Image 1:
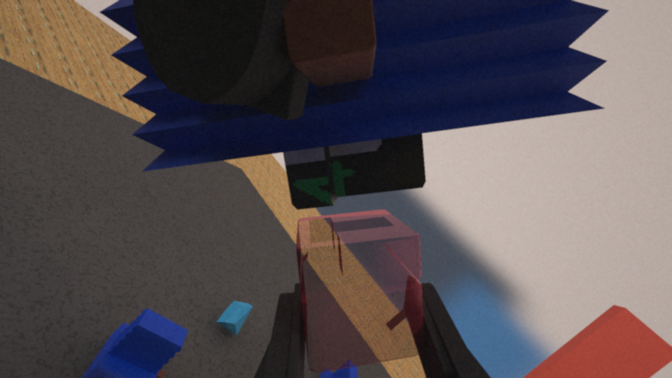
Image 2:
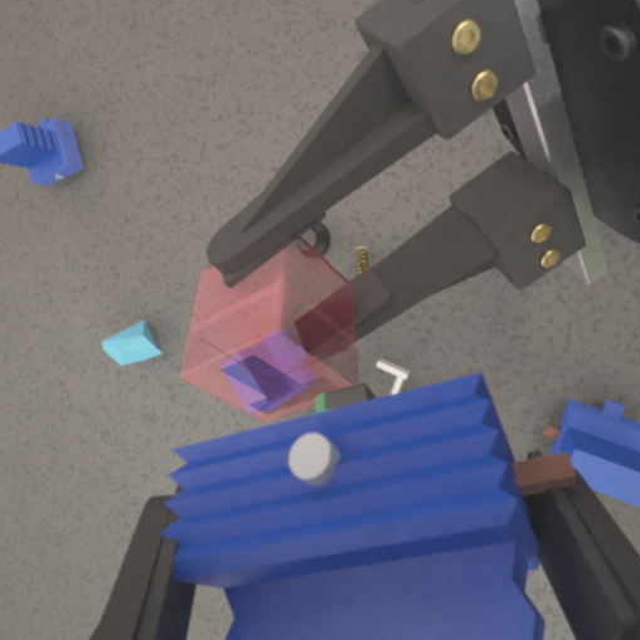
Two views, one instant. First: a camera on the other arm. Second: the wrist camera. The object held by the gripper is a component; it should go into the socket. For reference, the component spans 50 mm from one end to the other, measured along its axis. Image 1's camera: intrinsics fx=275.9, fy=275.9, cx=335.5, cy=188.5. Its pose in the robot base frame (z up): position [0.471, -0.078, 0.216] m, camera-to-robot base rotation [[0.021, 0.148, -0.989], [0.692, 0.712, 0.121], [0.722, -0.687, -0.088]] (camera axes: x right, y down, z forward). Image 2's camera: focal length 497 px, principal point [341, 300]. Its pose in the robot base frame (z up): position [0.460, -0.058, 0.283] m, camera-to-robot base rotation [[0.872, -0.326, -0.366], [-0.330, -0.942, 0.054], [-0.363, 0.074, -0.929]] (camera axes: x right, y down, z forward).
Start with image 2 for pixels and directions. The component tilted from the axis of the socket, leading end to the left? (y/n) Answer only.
Yes

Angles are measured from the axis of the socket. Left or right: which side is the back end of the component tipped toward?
Right

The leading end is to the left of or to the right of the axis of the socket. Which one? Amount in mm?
Right, 14 mm

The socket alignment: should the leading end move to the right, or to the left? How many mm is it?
Left, 14 mm

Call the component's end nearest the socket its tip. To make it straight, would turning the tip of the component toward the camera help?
No

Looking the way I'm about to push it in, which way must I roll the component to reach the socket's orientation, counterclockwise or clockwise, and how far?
Counterclockwise, 13°.

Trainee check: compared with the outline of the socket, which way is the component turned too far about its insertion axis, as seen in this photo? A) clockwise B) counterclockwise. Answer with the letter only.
A

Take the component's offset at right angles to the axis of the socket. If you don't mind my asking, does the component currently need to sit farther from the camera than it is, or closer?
farther
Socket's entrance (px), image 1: [349, 225]
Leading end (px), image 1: [362, 189]
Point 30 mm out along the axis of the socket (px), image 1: [339, 83]
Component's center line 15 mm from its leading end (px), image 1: [349, 85]
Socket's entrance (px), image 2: [271, 383]
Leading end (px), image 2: [361, 410]
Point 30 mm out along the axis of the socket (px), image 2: [258, 572]
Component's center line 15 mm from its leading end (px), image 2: [373, 516]
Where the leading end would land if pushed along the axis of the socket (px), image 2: [357, 350]
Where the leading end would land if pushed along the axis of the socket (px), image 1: [366, 256]
